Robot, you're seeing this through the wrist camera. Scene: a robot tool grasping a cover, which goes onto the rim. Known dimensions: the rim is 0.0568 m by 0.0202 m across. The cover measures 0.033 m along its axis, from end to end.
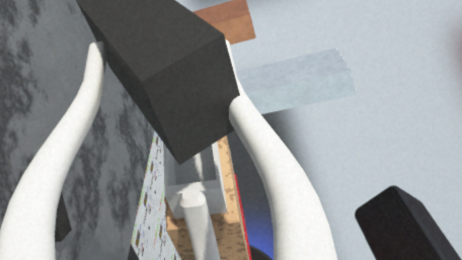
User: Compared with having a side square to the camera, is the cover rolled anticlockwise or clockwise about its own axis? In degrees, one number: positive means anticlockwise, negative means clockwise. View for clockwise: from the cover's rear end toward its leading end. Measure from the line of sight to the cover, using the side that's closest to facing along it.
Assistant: 13

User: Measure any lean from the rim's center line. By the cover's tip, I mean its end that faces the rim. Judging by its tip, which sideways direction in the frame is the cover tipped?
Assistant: Right

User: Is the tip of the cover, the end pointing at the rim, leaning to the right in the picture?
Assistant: Yes

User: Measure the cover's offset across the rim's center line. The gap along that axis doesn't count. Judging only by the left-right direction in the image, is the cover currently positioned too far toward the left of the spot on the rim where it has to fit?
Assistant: Yes

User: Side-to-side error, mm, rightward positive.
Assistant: -2.8 mm

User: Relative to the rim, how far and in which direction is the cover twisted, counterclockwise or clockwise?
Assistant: It's twisted 27° counterclockwise.

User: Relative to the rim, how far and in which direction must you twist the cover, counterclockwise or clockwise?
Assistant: Twist it 27° clockwise.

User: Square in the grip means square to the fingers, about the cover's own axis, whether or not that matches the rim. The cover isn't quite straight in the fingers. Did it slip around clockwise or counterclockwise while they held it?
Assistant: It slipped around counterclockwise, 26 degrees.

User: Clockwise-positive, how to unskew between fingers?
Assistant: +26°

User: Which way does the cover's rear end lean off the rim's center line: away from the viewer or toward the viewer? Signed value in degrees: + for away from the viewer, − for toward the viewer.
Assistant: 6

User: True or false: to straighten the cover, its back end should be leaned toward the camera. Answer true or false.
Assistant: true

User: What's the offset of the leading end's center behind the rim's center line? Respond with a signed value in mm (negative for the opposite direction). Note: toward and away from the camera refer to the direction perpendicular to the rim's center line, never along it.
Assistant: -4.5
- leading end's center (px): (167, 90)
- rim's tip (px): (187, 126)
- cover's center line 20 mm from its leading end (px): (150, 47)
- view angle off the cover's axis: 49°
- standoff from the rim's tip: 28.0 mm
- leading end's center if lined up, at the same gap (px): (172, 79)
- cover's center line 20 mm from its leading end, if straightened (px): (154, 49)
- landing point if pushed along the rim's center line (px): (183, 137)
